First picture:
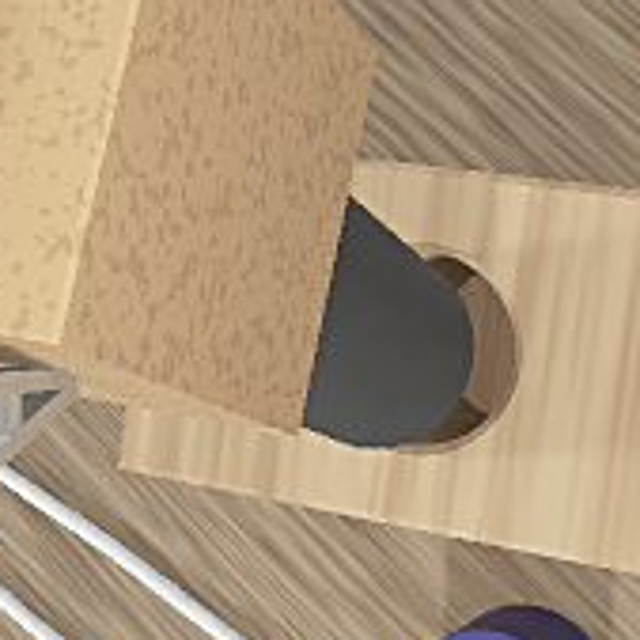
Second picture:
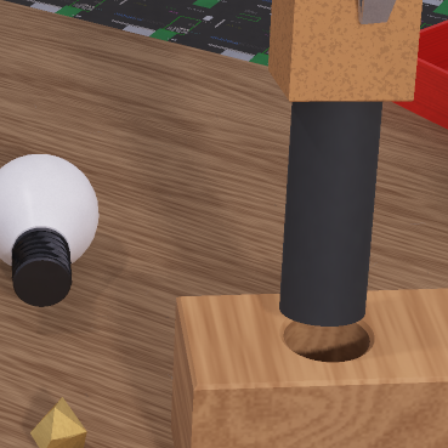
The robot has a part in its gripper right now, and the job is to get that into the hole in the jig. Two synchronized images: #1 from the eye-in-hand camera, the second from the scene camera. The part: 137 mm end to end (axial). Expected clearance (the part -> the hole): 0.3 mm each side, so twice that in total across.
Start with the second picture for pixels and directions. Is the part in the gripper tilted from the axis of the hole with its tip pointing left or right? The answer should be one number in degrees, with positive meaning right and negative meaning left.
1
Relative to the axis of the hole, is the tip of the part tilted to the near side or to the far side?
Near side
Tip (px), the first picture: (377, 350)
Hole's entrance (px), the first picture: (418, 348)
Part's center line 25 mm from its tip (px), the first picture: (327, 319)
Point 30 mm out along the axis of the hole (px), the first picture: (352, 353)
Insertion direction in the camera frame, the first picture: [0.38, 0.02, 0.92]
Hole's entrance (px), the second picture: (327, 334)
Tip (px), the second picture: (322, 310)
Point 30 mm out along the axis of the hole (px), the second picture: (334, 265)
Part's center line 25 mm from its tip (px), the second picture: (326, 245)
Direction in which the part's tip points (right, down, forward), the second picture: [-0.01, 0.93, 0.37]
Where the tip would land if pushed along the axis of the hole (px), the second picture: (319, 335)
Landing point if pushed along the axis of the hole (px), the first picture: (401, 349)
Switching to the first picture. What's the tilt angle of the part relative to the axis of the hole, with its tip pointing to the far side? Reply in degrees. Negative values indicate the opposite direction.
4
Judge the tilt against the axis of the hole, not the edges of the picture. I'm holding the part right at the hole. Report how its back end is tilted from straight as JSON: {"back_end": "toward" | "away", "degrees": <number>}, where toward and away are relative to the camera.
{"back_end": "toward", "degrees": 4}
